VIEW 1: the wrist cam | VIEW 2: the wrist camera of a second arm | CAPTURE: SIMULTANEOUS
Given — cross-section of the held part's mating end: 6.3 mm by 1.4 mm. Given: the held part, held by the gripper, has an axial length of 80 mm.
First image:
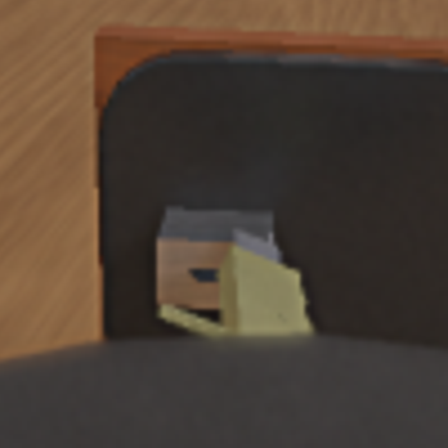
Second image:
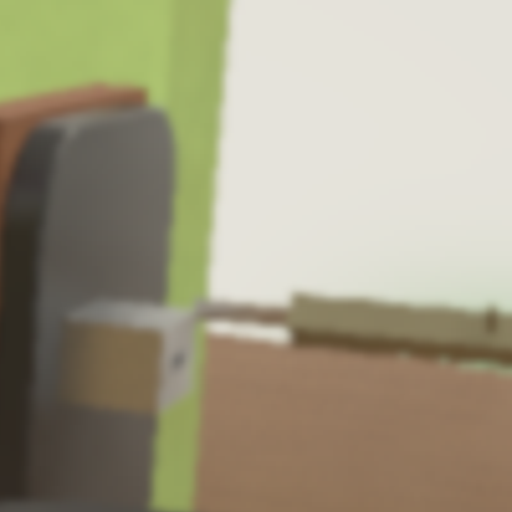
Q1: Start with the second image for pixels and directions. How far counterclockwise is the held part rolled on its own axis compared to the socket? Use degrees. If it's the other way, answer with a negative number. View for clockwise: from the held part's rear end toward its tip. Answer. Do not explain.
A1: -23.9
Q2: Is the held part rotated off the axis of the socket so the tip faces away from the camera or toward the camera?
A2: Toward
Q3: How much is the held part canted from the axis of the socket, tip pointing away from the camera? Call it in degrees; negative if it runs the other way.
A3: -5.5
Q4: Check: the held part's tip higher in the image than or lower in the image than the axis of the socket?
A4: Higher
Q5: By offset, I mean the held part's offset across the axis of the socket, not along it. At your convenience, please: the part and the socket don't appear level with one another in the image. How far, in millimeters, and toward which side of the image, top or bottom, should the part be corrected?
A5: Toward the bottom, 6.2 mm
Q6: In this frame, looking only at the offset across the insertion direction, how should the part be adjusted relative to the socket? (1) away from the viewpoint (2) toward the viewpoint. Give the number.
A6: 2
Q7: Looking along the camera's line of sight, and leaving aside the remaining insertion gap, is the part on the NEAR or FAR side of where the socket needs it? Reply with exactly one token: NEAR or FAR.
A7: FAR
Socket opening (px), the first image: (213,275)
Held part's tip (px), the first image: (254,241)
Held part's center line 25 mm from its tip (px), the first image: (264,319)
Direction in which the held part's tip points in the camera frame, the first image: [-0.09, -0.42, 0.90]
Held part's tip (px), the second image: (197,310)
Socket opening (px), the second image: (178,361)
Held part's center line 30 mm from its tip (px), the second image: (453,335)
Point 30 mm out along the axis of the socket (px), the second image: (434,392)
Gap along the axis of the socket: 0.5 mm
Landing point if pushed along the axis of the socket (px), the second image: (192,309)
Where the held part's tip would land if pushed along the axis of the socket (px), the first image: (254,240)
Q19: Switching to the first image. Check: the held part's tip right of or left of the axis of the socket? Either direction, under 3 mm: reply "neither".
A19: Right
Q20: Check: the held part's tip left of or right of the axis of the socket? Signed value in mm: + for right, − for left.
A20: 4.5
